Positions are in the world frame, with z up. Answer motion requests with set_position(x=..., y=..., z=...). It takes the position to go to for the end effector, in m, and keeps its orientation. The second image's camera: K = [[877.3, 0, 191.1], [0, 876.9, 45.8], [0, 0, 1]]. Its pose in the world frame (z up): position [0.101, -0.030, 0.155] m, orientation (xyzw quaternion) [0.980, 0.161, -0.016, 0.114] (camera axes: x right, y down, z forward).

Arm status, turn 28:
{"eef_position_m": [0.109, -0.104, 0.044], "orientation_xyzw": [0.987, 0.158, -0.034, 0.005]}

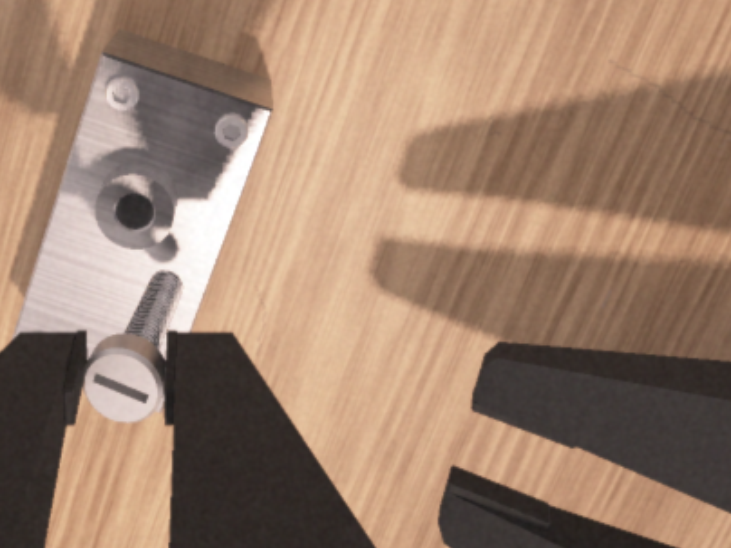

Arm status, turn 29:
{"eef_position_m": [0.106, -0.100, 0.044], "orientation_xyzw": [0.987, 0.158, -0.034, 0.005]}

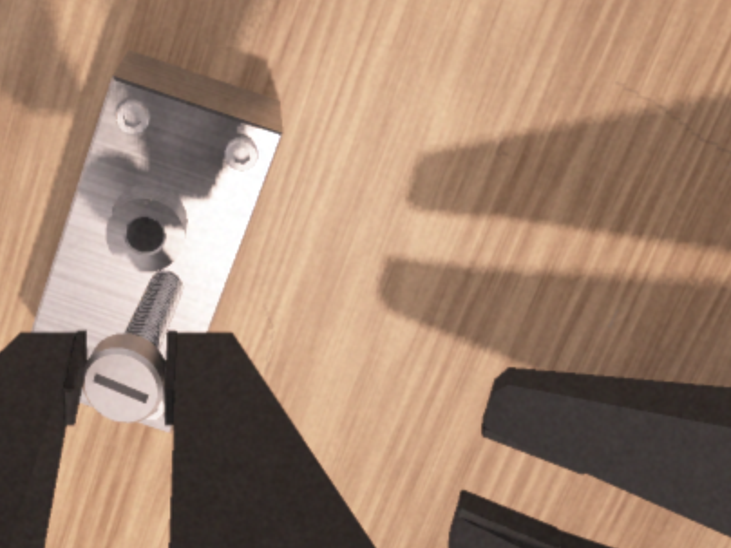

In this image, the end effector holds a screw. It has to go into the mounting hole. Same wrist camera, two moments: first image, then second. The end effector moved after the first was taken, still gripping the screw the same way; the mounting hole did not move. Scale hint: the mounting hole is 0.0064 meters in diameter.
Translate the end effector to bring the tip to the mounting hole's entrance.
set_position(x=0.100, y=-0.093, z=0.043)
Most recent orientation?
[0.987, 0.158, -0.034, 0.005]
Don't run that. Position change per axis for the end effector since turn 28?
[-0.003, 0.004, 0.000]
